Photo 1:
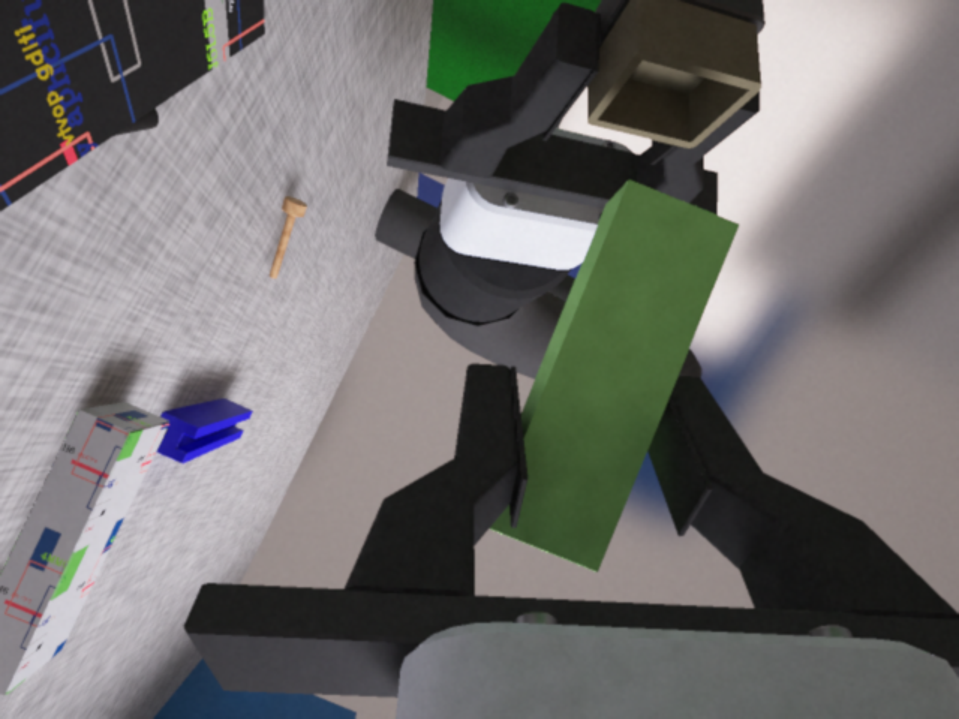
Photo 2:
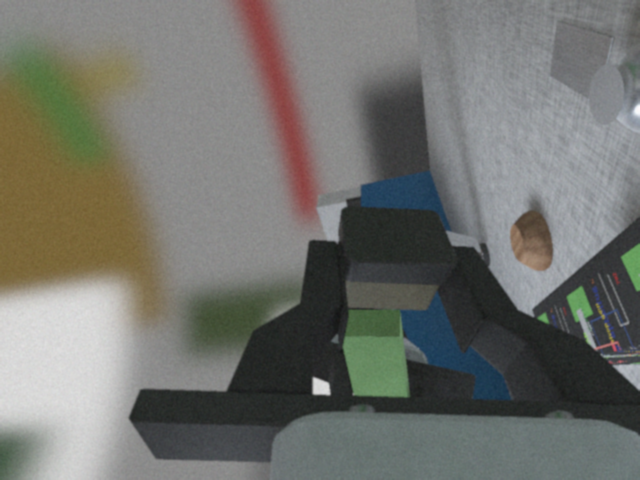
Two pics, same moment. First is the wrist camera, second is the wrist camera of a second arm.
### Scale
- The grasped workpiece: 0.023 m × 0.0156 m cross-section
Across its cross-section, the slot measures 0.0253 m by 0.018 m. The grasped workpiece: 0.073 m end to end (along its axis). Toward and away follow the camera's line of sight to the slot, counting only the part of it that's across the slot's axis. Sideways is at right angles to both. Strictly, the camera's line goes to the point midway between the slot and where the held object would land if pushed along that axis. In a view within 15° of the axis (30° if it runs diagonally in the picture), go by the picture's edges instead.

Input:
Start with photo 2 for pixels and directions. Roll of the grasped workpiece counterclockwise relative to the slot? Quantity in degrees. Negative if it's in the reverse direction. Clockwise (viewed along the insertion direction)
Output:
12
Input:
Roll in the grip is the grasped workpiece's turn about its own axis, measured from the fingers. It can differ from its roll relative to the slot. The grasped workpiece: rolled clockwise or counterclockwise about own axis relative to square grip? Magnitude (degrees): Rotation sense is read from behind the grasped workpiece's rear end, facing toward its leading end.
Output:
Counterclockwise, 2 degrees
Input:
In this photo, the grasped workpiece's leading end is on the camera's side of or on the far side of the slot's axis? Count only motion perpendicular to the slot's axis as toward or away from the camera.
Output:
Far side
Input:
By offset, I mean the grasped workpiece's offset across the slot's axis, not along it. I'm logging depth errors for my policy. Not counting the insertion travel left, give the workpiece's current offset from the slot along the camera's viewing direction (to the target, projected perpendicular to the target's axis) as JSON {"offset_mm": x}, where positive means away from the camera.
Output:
{"offset_mm": 0.8}
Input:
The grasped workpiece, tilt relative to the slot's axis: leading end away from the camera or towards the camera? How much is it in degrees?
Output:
Away, 10 degrees
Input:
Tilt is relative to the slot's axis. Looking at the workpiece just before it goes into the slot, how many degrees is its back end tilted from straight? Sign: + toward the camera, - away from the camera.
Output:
+10°
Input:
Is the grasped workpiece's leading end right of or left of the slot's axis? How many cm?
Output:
Right, 0.13 cm
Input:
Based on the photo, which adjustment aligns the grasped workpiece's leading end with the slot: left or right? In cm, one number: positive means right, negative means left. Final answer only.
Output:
-0.13
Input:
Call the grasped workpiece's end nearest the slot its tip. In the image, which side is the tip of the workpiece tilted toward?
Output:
Left
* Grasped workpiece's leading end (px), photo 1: (667, 213)
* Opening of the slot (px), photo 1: (669, 105)
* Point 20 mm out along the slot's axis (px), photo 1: (672, 187)
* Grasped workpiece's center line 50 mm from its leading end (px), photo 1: (577, 436)
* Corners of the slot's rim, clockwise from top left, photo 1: (642, 60), (749, 89), (691, 142), (596, 120)
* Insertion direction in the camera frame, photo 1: [0.06, -0.98, 0.21]
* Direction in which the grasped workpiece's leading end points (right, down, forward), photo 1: [0.37, -0.93, -0.01]
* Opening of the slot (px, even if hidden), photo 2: (380, 282)
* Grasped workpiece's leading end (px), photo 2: (370, 322)
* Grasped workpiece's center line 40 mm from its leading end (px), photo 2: (381, 387)
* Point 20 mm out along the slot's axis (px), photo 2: (370, 314)
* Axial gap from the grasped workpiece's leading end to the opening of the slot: 2.64 cm
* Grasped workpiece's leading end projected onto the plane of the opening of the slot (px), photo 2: (384, 281)
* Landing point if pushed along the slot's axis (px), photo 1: (664, 103)
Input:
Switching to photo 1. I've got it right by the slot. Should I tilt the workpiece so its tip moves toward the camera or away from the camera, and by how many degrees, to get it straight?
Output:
Tip away from the camera, 4°
